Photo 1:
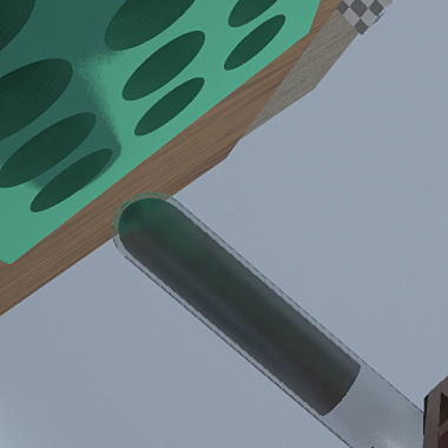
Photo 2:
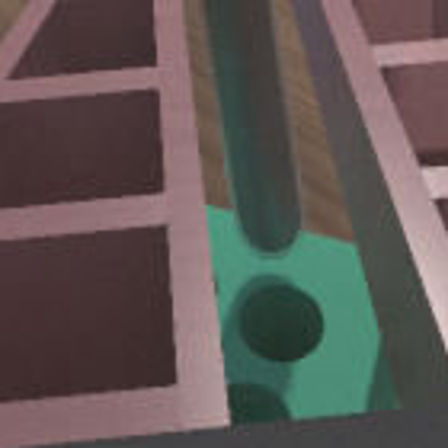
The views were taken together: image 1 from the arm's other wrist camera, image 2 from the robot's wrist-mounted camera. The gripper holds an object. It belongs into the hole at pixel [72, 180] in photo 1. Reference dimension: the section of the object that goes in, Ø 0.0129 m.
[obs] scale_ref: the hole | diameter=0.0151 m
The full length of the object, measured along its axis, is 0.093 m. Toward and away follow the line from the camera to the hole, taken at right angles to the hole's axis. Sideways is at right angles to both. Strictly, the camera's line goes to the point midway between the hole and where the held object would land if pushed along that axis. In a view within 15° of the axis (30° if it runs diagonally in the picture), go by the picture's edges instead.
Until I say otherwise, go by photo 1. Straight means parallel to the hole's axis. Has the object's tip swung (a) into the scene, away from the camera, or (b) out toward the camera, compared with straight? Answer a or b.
b
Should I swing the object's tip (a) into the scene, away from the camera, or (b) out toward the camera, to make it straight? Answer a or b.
a
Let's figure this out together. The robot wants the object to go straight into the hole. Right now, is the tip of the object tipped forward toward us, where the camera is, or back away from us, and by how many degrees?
Forward toward us, 3 degrees.
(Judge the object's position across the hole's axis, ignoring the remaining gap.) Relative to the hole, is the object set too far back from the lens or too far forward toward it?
Too far back from the lens, 8.9 mm.
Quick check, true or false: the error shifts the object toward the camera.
False
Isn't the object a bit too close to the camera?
No
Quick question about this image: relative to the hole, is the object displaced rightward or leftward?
It's displaced rightward.
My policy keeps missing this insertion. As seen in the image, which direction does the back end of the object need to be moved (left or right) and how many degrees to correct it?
Left, 6 degrees
